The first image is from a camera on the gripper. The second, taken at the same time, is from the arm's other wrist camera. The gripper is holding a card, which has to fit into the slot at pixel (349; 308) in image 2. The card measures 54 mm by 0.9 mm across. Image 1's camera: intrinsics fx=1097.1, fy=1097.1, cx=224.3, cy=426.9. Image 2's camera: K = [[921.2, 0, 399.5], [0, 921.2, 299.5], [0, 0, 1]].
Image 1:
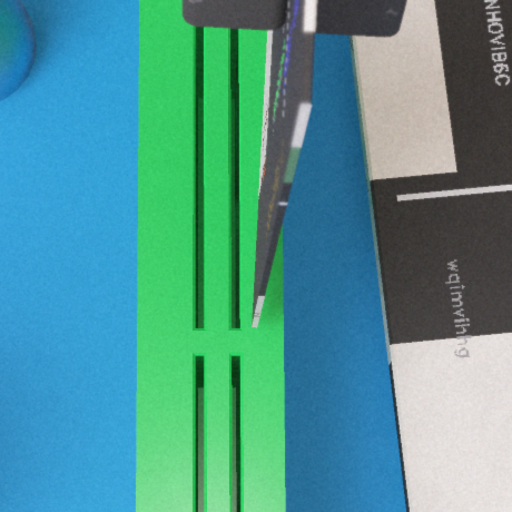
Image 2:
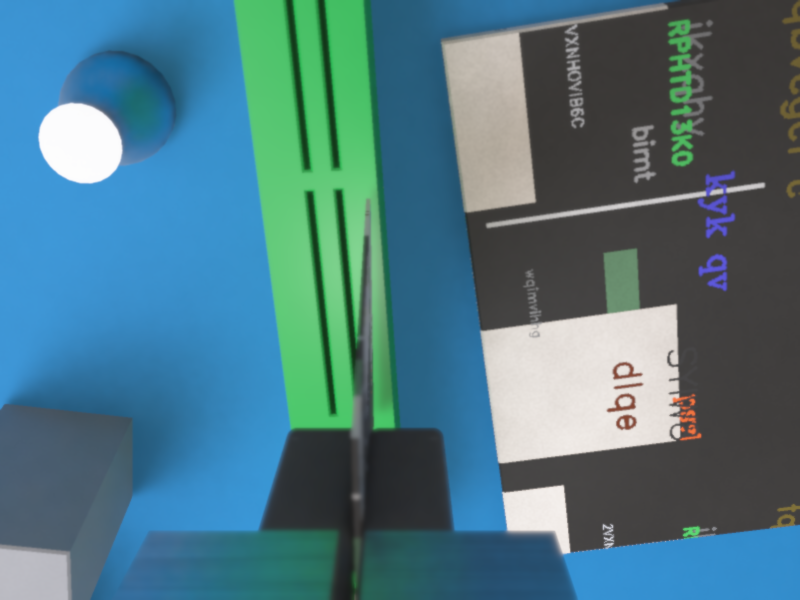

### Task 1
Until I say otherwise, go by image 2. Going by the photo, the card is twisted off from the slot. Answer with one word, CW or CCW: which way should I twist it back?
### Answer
CCW

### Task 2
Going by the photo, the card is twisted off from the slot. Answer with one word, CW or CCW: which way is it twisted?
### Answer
CW

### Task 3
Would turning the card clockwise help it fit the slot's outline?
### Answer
No.

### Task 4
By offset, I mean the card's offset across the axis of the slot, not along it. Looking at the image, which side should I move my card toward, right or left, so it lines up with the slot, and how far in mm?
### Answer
Left, 4.6 mm
